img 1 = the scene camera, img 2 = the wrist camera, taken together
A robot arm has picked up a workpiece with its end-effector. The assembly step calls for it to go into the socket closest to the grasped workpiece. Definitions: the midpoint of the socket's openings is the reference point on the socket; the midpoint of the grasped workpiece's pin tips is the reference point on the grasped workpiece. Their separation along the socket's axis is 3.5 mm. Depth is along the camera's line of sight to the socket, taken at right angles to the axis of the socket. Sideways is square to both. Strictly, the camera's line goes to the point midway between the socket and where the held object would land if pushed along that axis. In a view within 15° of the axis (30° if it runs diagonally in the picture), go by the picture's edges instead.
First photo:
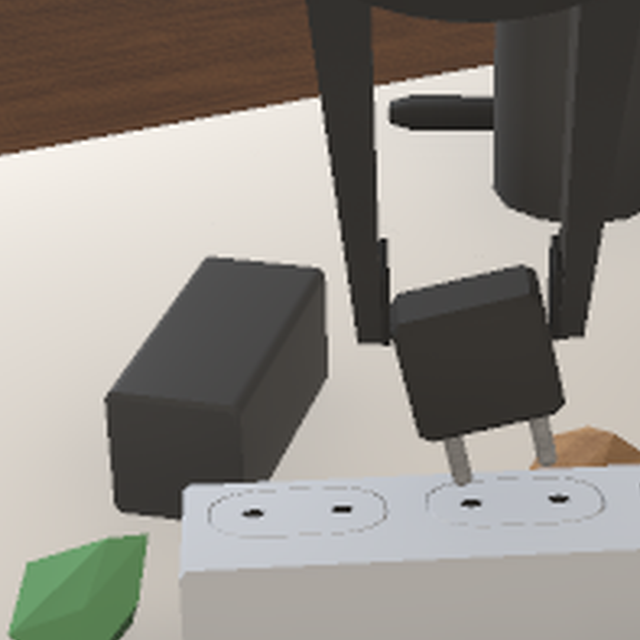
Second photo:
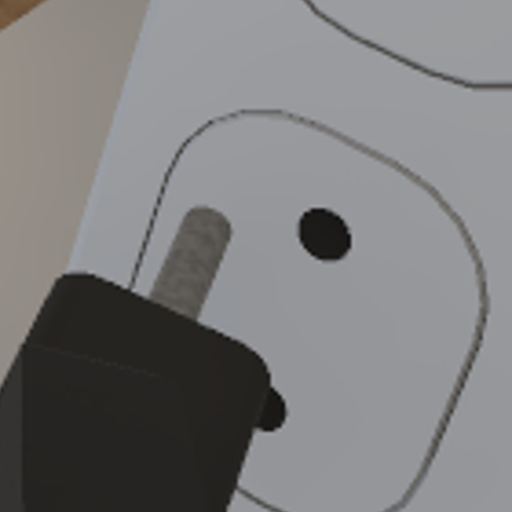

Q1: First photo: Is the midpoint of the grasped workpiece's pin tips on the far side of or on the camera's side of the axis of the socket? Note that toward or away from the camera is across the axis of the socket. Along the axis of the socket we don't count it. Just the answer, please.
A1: Far side
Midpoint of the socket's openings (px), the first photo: [515, 501]
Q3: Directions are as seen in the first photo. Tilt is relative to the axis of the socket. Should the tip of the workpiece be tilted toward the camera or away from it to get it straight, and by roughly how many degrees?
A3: Toward the camera, 13°
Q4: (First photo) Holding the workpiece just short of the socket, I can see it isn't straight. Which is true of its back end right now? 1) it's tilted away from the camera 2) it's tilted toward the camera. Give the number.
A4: 2
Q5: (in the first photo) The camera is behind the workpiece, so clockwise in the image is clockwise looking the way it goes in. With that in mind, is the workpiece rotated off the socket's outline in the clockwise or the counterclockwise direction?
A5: It's rotated off in the clockwise direction.
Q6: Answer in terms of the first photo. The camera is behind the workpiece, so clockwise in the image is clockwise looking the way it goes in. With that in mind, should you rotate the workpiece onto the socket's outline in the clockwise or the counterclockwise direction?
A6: Rotate it in the counterclockwise direction.
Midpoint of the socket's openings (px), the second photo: [292, 322]
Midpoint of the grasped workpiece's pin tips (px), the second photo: [181, 294]
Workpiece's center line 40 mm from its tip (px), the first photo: [466, 311]
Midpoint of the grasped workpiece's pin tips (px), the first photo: [506, 472]
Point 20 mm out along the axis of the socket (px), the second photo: [201, 431]
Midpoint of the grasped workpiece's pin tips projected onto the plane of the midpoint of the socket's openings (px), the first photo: [506, 487]
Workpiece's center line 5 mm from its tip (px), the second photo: [165, 333]
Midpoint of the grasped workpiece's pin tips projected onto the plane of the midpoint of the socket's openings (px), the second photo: [197, 278]
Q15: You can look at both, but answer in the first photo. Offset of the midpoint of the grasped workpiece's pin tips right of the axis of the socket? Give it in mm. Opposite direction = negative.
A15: -1.9
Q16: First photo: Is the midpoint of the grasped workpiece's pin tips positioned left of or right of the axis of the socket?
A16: Left
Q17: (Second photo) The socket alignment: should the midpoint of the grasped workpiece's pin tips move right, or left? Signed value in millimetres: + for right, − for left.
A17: 8.6
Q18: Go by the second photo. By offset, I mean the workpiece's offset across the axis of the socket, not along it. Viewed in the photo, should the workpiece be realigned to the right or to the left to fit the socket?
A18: Right
